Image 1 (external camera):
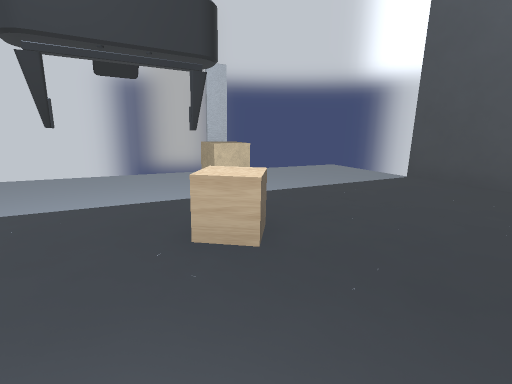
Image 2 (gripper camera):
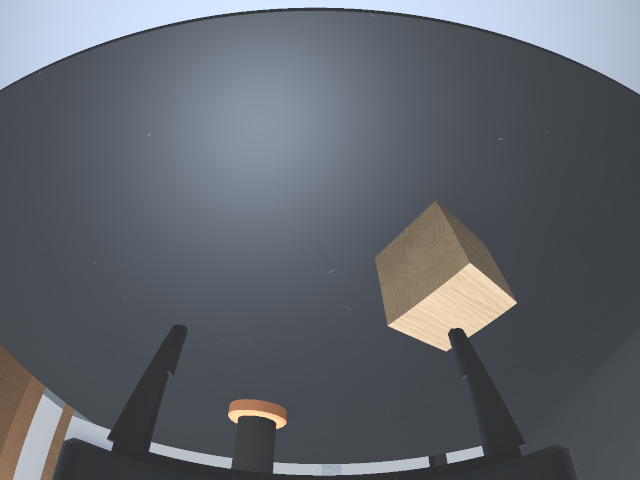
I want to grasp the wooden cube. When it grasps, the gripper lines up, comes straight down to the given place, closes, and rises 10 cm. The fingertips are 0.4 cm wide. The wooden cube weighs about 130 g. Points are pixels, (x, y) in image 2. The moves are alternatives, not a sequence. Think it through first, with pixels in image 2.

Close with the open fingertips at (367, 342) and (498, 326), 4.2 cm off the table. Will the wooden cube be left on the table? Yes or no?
Way in: clear.
Between the pads: nothing. They close 0.6 cm to the side of it.
Answer: Yes

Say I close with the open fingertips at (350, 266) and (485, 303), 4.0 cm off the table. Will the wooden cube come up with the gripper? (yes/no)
Way in: clear.
The fingers overlap it by 2.1 cm from their tips.
Width at the pads: 6.3 cm
Once gripped, the pads press on it about 15° from head-on.
Weight: about 130 g
Center of mass: (443, 279), 0.3 cm horizontally from the middle of where it's gripped
The pads can hold that.
Answer: yes

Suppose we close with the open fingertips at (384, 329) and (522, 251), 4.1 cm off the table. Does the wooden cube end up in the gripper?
Way in: clear.
The fingers overlap it by 2.0 cm from their tips.
Width at the pads: 6.2 cm
Once gripped, the pads press on it about 10° from head-on.
Weight: about 130 g
Center of mass: (443, 279), 0.6 cm horizontally from the middle of where it's gripped
The pads can hold that.
Answer: Yes.

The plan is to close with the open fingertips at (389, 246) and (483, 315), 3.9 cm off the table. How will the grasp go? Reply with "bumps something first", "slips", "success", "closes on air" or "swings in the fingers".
Way in: clear.
The fingers overlap it by 2.1 cm from their tips.
Width at the pads: 6.0 cm
Once gripped, the pads press on it head-on.
Weight: about 130 g
Center of mass: (443, 279), 0.2 cm horizontally from the middle of where it's gripped
The pads can hold that.
Answer: success

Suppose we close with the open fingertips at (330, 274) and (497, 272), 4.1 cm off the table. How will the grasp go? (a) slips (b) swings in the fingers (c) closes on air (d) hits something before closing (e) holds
Way in: a finger hits the wooden cube at (509, 295).
Answer: d

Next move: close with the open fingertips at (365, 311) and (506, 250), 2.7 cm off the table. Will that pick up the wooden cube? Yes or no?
Way in: clear.
The fingers overlap it by 3.3 cm from their tips.
Width at the pads: 6.6 cm
Once gripped, the pads press on it about 20° from head-on.
Weight: about 130 g
Center of mass: (443, 279), 0.4 cm horizontally from the middle of where it's gripped
The pads can hold that.
Answer: Yes
